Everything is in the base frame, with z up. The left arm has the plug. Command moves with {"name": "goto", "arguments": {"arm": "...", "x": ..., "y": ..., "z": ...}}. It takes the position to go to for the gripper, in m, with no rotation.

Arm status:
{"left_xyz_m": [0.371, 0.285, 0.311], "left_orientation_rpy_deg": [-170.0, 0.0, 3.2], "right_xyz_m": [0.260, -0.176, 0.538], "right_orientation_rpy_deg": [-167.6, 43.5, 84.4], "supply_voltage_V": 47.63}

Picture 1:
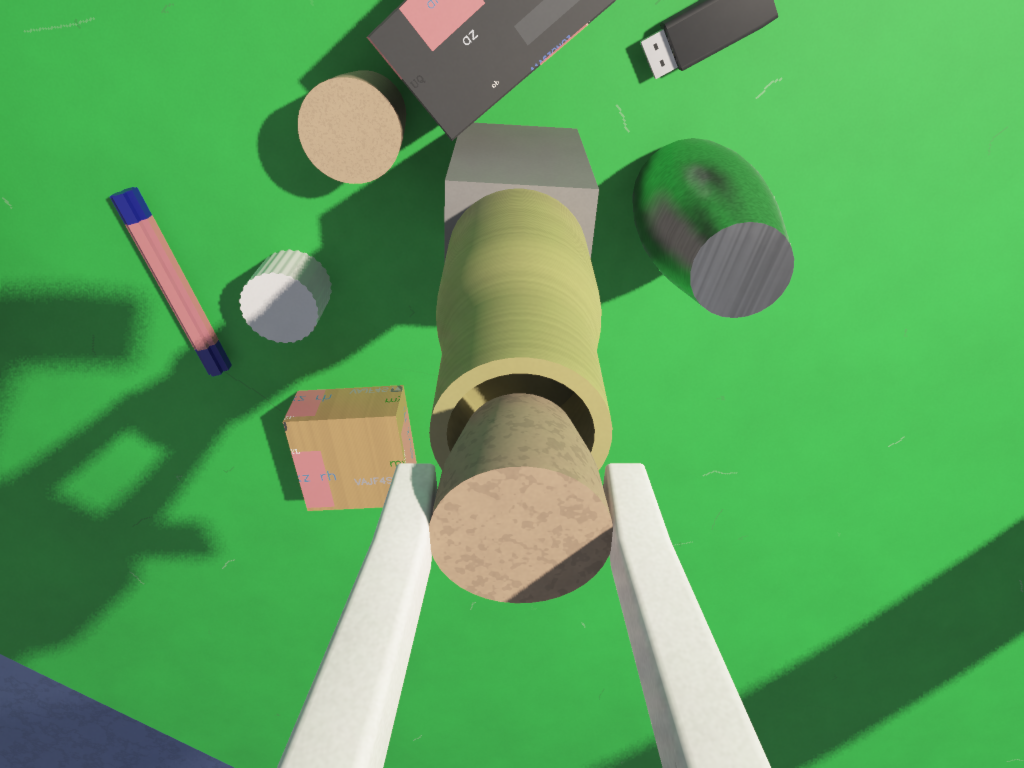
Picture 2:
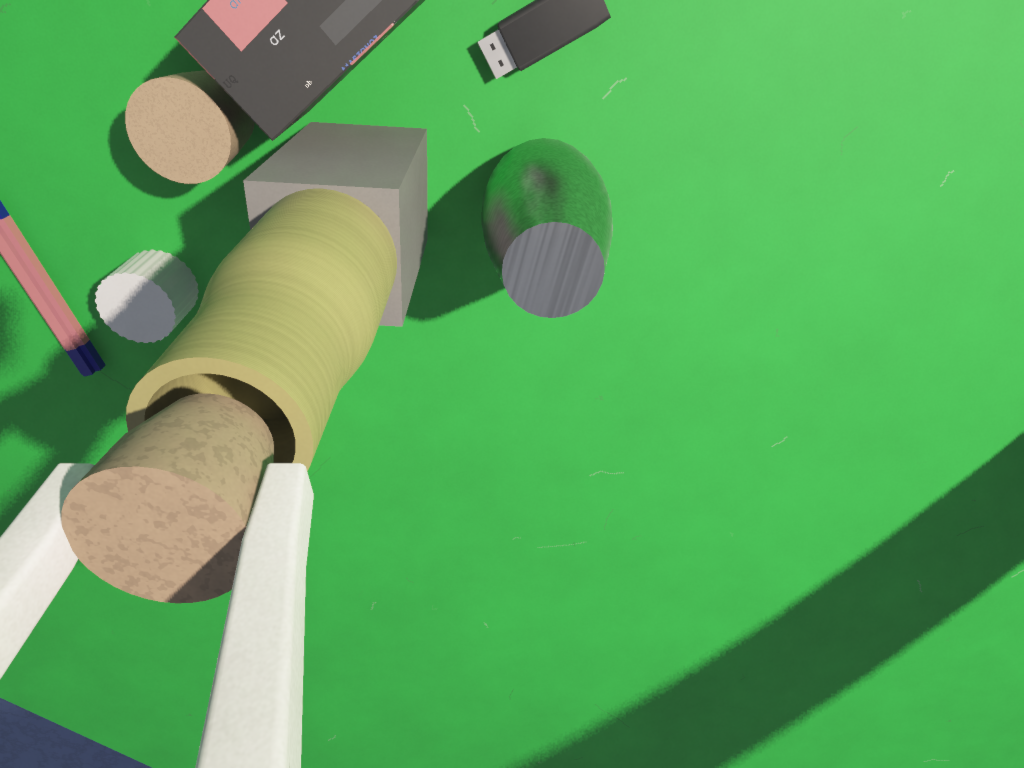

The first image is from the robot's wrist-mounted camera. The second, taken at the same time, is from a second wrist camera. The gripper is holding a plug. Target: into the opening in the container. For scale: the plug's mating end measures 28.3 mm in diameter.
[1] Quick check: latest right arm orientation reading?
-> [-167.6, 43.5, 84.4]
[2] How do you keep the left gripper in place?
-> {"name": "goto", "arguments": {"arm": "left", "x": 0.371, "y": 0.285, "z": 0.311}}
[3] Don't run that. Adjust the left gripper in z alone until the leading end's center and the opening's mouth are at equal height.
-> {"name": "goto", "arguments": {"arm": "left", "x": 0.371, "y": 0.285, "z": 0.310}}
